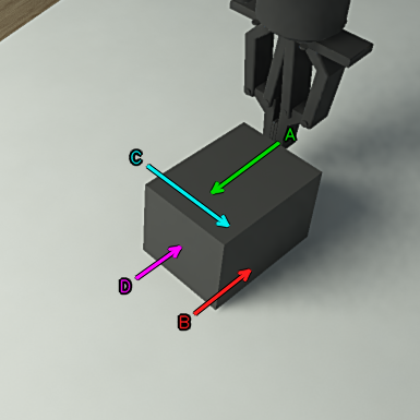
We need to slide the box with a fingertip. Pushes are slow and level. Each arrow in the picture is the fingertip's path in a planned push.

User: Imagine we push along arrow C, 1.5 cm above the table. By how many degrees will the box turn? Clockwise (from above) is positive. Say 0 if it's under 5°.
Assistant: 0

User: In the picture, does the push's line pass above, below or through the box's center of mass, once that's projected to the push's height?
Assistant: Through it

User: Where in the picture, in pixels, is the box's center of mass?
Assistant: (230, 211)

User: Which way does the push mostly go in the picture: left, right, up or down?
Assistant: right

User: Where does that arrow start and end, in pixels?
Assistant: From (148, 166) to (227, 225)
